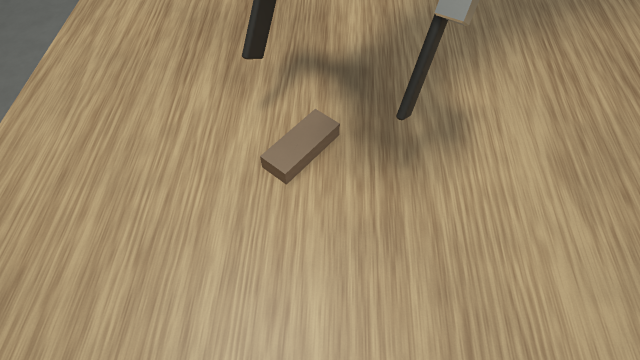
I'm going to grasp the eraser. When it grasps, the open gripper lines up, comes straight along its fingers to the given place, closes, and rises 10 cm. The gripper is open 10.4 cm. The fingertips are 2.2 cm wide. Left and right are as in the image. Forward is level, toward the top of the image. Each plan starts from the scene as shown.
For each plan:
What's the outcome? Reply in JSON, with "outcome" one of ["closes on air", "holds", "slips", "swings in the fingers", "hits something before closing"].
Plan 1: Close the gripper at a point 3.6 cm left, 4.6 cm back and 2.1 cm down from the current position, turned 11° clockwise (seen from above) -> {"outcome": "closes on air"}
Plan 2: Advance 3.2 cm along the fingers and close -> {"outcome": "holds"}
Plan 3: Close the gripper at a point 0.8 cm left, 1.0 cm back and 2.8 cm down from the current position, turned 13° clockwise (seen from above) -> {"outcome": "holds"}
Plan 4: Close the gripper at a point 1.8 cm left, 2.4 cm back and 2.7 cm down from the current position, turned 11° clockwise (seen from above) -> {"outcome": "holds"}
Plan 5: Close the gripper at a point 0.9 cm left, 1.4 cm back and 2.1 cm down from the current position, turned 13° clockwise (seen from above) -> {"outcome": "closes on air"}
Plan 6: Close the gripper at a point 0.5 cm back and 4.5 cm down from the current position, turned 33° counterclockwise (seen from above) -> {"outcome": "hits something before closing"}
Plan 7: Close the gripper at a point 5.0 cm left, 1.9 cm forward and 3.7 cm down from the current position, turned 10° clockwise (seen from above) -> {"outcome": "hits something before closing"}
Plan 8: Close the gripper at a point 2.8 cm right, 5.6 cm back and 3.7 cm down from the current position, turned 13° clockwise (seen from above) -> {"outcome": "hits something before closing"}
